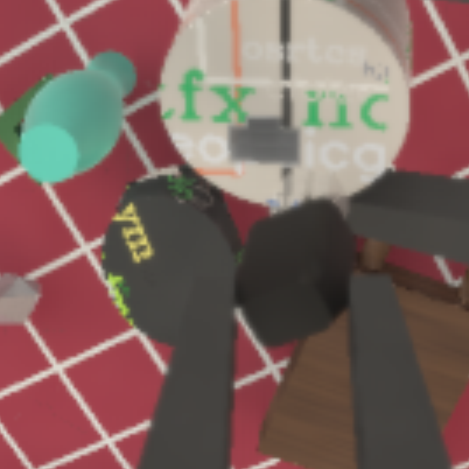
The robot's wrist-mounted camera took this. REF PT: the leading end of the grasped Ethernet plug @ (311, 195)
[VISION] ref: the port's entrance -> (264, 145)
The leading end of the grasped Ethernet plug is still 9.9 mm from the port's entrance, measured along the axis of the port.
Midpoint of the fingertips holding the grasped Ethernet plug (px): (292, 301)
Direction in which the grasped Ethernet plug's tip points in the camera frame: [0.15, -0.47, 0.87]
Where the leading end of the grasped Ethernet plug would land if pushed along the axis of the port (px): (316, 163)

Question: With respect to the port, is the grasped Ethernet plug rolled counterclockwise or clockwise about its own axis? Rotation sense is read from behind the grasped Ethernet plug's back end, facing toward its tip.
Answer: Counterclockwise

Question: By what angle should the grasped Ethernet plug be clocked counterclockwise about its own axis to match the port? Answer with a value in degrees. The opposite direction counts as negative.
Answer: -27.4

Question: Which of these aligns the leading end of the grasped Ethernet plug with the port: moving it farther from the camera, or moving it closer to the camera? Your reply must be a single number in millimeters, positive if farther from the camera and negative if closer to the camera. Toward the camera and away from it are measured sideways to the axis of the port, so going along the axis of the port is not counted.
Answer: -2

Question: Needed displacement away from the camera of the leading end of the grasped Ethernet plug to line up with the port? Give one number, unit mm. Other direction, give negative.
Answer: -2

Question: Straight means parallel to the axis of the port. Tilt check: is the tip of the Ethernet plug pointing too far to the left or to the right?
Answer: right

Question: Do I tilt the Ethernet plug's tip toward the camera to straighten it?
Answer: Yes.

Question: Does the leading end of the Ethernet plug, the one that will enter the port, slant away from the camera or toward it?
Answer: away
